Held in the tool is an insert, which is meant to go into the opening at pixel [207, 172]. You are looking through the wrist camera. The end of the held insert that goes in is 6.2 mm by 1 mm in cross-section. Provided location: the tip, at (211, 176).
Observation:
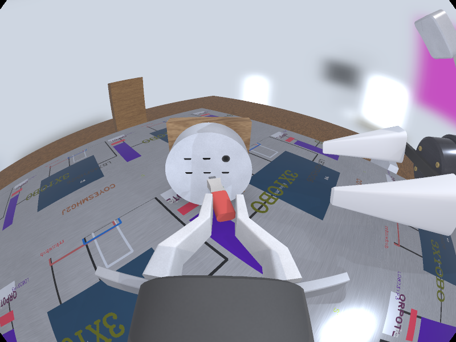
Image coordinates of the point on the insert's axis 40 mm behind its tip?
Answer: (223, 209)
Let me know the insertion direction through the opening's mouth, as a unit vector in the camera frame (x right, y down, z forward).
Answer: [-0.06, -0.54, 0.84]
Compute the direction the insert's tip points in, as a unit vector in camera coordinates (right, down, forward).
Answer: [-0.28, -0.54, 0.80]
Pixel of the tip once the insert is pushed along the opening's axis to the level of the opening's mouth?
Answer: (212, 169)
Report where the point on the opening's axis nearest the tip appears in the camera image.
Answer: (206, 180)
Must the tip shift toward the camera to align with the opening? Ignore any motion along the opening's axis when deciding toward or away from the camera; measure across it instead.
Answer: No
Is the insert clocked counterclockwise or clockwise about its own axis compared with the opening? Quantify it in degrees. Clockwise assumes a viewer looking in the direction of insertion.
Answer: Can't tell exactly from this view: probably between 34 degrees clockwise and 8 degrees counterclockwise. A closer look or another angle would help.
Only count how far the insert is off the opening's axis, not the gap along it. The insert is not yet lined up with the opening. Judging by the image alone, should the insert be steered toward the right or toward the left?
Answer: Toward the left
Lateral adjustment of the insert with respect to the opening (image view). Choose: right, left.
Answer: Left
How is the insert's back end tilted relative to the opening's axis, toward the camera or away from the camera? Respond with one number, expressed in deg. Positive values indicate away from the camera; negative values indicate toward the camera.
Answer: 0
